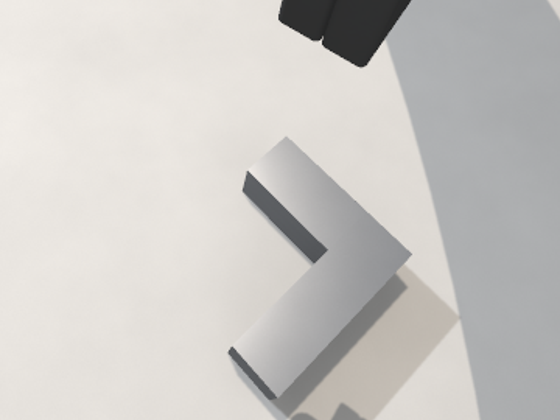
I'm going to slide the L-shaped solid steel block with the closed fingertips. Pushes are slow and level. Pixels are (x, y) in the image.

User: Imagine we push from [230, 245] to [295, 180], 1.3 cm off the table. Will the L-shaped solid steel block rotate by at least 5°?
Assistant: Yes
